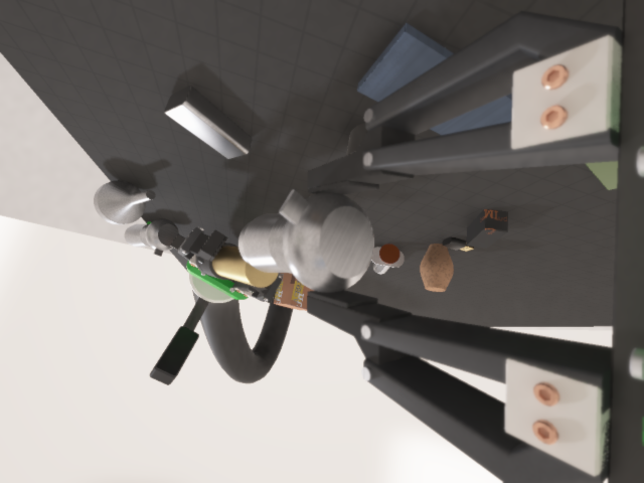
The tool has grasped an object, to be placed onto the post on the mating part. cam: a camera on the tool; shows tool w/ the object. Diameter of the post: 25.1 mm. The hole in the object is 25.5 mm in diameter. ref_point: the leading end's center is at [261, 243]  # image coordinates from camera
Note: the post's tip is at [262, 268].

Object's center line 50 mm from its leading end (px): [303, 242]
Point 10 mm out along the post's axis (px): [269, 270]
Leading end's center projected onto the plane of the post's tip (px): [260, 243]

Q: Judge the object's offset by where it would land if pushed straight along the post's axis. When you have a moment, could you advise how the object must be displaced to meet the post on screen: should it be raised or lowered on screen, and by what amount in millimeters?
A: Lowered, 16.4 mm

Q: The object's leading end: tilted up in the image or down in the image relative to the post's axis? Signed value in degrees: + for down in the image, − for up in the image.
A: 2

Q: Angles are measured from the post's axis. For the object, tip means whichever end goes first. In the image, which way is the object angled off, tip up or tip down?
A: Tip down

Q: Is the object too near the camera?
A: Yes

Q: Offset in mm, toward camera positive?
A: 4.0 mm

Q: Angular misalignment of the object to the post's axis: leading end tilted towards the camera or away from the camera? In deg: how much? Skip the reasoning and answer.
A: Away, 1°
